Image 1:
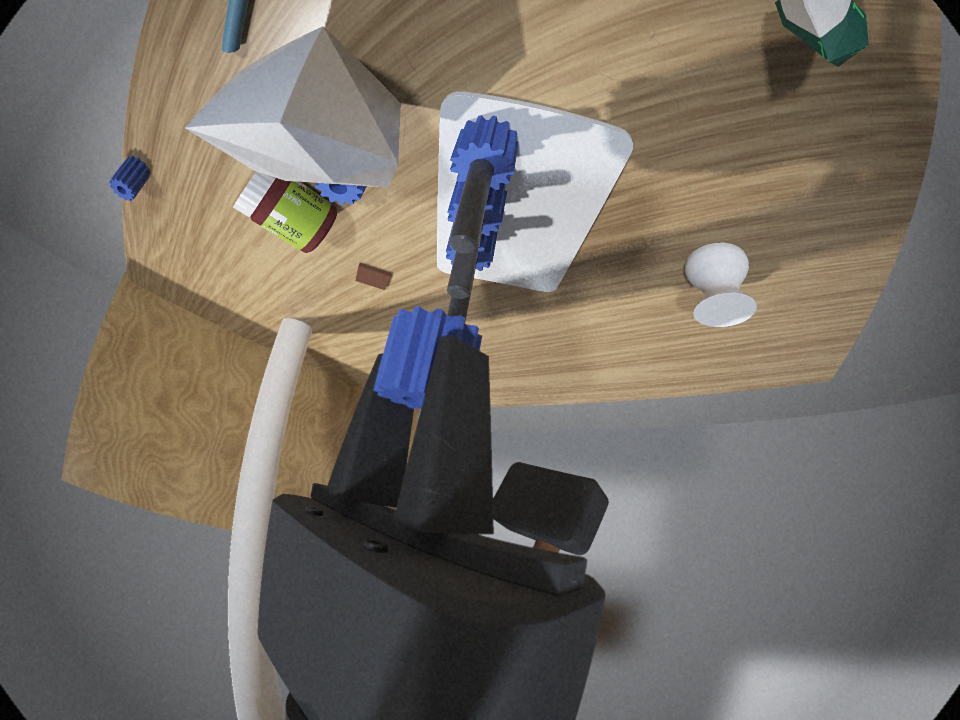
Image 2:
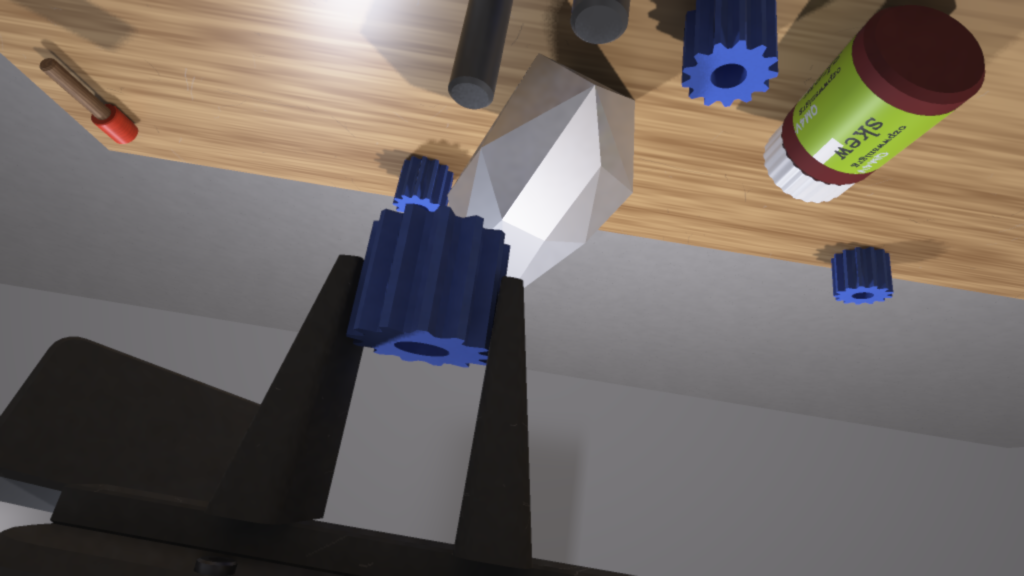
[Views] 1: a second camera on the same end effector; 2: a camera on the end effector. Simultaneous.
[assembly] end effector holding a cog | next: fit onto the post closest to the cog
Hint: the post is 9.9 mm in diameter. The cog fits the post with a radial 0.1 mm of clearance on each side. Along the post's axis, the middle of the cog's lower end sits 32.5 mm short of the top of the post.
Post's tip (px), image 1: (462, 246)
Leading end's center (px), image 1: (437, 328)
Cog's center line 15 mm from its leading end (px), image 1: (426, 376)
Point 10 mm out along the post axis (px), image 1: (457, 270)
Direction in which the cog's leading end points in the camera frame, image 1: [0.17, -0.93, 0.33]
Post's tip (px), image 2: (470, 96)
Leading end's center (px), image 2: (442, 238)
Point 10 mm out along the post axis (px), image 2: (461, 135)
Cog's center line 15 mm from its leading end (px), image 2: (429, 310)
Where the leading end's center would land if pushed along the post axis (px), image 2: (472, 104)
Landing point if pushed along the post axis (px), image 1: (457, 242)

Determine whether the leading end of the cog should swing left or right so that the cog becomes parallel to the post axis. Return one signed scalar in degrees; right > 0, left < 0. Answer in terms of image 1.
-1.1

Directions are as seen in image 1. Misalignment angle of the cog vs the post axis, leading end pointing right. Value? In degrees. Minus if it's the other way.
1.1

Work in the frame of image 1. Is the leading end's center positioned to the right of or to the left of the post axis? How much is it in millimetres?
2.0 mm left

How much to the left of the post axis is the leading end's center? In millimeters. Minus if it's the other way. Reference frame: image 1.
2.0

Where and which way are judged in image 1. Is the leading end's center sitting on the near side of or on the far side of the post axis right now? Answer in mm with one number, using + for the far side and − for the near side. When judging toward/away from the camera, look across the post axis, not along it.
-1.2

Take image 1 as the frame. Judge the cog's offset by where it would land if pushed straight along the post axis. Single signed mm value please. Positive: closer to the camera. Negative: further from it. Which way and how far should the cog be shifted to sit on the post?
-1.2

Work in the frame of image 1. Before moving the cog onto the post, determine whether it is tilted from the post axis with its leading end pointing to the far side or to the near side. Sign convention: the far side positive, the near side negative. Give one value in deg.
-1.3

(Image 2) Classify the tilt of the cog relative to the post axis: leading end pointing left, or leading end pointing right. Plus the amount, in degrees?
1.7° left

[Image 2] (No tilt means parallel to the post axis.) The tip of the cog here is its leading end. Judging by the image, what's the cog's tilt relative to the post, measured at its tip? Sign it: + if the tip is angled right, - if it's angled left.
-1.7°
